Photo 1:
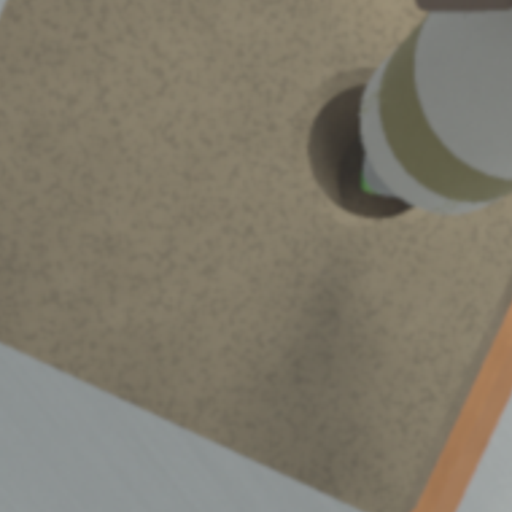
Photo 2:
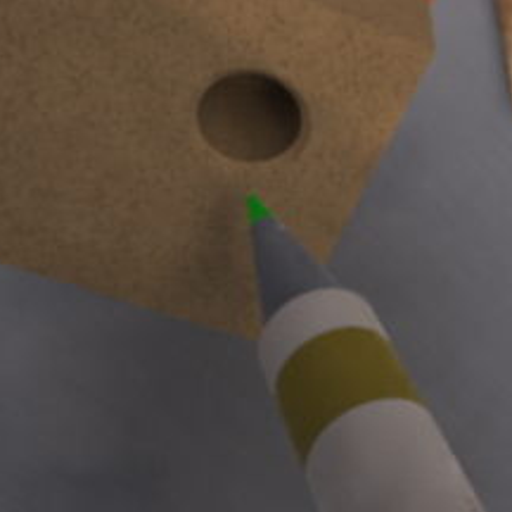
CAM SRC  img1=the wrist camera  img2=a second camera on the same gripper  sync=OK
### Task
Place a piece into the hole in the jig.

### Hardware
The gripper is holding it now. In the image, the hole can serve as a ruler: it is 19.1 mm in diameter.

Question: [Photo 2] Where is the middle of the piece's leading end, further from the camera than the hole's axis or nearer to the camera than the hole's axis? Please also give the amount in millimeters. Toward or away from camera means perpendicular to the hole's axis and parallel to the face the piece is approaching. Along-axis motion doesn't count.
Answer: Further, 6.6 mm
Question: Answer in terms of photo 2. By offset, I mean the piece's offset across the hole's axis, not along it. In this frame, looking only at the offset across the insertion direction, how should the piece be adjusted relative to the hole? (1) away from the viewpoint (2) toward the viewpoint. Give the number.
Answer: 2
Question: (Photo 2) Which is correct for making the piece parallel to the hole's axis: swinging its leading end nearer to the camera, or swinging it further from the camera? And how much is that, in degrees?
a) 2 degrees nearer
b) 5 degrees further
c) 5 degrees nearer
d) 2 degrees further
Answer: c
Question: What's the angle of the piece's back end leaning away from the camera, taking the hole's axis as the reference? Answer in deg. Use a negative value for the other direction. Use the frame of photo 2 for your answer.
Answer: -5
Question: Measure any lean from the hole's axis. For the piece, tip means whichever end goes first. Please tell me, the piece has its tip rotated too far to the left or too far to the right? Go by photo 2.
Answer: Too far to the left.
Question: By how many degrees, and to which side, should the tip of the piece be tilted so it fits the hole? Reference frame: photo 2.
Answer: 18° to the right
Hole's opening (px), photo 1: x=373, y=149
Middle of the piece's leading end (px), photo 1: x=368, y=184
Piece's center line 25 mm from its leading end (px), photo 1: x=410, y=153
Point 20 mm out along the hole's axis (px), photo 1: x=353, y=122
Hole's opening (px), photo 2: x=248, y=123
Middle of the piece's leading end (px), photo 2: x=251, y=198
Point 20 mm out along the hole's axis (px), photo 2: x=238, y=182
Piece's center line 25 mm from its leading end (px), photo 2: x=289, y=278
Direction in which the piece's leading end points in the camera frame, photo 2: [-0.40, -0.48, 0.78]
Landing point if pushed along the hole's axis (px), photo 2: x=257, y=156
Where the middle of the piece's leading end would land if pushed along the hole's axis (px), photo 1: x=381, y=199
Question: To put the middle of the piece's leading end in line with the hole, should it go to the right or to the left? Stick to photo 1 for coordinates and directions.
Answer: Left
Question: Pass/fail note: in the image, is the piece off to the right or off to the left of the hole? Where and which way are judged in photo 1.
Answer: Off to the right
